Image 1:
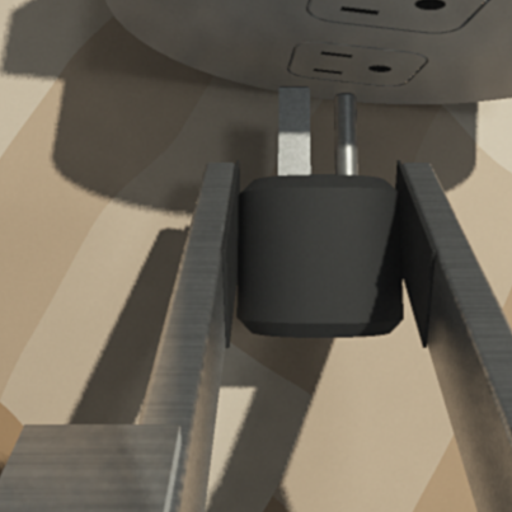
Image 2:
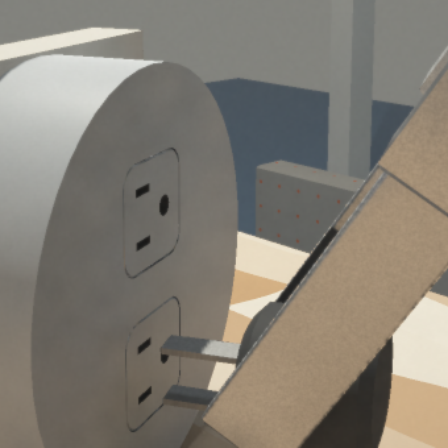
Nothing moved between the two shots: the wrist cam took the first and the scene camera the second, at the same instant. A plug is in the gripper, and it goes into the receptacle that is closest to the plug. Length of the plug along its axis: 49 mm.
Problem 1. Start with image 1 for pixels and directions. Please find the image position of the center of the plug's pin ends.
(317, 94)
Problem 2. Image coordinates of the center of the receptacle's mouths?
(354, 65)
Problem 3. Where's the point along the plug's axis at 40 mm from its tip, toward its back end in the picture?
(319, 287)
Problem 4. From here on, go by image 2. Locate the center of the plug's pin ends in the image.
(173, 358)
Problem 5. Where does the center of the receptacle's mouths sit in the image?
(154, 362)
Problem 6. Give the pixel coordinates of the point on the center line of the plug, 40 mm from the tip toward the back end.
(344, 382)
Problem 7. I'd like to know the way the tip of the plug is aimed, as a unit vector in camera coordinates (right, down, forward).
[-0.95, -0.06, 0.30]
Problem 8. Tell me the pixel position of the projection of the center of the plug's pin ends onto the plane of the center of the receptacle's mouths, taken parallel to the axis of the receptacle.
(137, 351)
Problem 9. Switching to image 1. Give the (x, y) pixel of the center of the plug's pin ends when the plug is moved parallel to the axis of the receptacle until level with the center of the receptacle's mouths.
(321, 53)
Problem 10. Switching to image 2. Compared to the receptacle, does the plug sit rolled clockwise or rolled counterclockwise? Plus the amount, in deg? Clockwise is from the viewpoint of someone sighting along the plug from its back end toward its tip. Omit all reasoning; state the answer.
Counterclockwise, 4.9°
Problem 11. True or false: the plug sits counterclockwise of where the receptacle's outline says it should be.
True.
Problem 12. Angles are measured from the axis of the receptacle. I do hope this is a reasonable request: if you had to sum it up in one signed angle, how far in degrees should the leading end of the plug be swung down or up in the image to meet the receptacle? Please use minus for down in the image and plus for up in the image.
+2.4°
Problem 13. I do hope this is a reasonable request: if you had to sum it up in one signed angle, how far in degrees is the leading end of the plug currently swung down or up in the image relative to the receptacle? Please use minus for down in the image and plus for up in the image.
-2.4°
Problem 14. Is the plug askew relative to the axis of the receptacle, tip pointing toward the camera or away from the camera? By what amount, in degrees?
Toward, 4.5°
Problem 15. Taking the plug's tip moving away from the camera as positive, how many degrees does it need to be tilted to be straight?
4.5°
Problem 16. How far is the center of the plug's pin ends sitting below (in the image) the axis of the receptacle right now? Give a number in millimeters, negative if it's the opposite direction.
-1.7
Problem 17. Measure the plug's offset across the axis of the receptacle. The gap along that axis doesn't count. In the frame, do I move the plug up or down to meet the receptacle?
down
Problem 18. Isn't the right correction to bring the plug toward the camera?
No
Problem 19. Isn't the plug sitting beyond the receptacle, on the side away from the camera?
No
